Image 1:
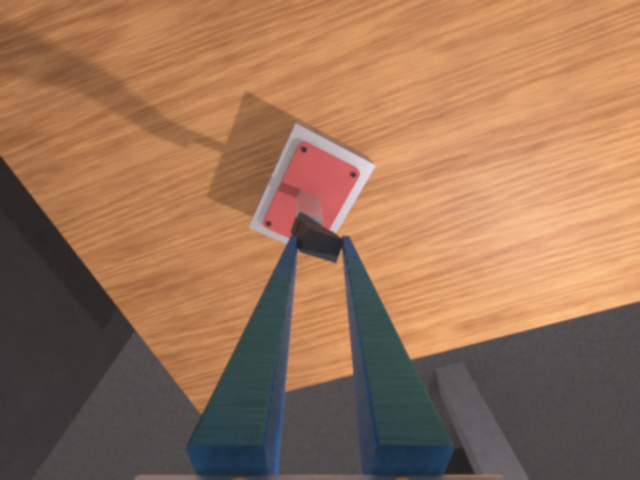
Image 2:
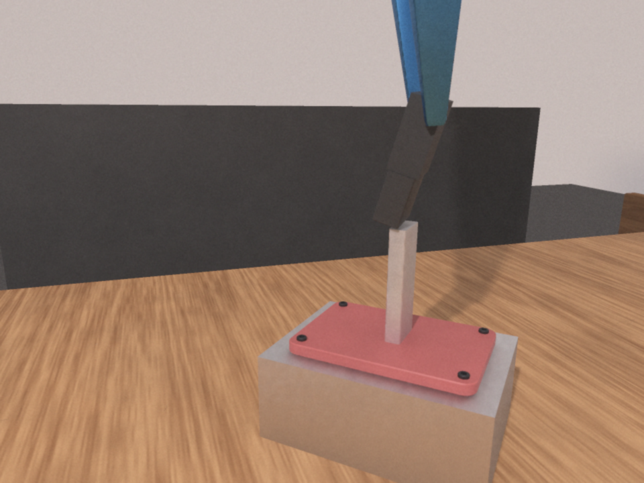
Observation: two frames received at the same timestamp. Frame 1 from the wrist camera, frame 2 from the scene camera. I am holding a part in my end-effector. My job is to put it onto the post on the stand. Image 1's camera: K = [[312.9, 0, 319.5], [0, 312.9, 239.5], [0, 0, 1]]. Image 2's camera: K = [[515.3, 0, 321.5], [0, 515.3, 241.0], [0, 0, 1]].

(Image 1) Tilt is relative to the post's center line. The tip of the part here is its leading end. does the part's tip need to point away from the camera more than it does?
no
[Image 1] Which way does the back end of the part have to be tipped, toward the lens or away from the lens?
Away from the lens
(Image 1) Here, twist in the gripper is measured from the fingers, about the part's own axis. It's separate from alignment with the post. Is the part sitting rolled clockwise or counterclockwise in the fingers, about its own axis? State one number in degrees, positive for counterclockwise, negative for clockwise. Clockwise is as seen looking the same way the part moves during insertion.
-20.0
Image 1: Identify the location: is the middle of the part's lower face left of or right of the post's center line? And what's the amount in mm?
Left, 1.1 mm
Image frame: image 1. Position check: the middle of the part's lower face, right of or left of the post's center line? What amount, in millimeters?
Left, 1.1 mm
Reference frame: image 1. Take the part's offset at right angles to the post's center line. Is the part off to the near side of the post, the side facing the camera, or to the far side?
far
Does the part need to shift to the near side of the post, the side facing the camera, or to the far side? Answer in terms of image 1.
near
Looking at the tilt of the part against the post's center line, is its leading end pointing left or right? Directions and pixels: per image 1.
Left
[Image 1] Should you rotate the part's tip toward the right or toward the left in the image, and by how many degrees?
Toward the right, 8.5°
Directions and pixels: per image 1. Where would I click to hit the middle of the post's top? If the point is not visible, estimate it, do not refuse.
[309, 221]
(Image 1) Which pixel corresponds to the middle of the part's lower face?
[308, 230]
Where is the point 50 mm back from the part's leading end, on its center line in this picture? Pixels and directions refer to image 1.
[322, 245]
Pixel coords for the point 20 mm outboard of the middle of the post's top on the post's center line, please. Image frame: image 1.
[309, 233]
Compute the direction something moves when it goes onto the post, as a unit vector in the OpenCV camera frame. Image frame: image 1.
[-0.04, -0.44, 0.90]
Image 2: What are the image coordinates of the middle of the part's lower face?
[391, 217]
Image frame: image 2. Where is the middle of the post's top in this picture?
[404, 225]
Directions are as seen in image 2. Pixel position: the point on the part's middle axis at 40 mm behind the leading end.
[423, 125]
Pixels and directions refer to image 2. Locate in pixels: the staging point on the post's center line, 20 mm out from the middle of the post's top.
[406, 177]
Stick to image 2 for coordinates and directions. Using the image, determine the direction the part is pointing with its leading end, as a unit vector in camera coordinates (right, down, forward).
[-0.26, 0.88, 0.39]
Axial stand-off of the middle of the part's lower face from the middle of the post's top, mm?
2.9 mm
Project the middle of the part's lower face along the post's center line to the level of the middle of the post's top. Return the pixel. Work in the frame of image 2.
[390, 224]
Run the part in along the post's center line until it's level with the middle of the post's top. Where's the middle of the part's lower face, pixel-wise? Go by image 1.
[308, 228]
